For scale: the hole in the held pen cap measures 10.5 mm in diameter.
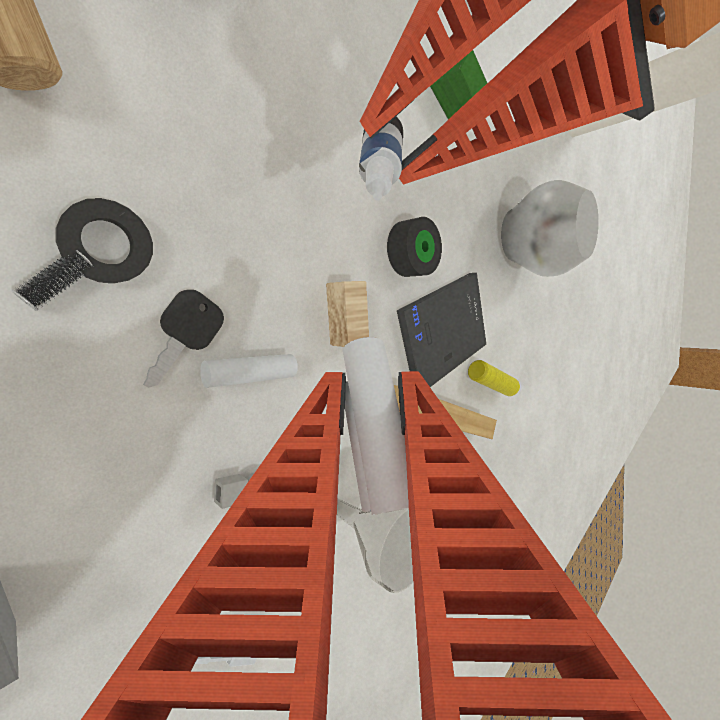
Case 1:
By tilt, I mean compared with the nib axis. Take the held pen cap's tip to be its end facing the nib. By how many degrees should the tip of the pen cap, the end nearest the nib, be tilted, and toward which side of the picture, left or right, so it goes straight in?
15.2° to the right
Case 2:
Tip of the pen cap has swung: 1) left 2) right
1
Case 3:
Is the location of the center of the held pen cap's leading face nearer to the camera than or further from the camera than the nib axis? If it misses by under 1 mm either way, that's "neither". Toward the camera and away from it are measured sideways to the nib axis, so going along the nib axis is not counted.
Further
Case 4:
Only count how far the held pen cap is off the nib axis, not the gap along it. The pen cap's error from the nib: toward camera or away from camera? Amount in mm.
Away from camera, 16.4 mm.
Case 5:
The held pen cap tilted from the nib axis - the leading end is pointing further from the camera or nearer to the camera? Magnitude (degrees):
9.6° nearer
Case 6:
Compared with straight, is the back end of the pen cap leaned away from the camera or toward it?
Away from the camera
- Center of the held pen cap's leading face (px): [363, 346]
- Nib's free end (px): [377, 196]
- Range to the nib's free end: 14.0 cm
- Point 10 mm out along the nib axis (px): [375, 215]
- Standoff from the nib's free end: 50.4 mm
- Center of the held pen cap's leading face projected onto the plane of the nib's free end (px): [373, 236]
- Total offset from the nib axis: 16.4 mm
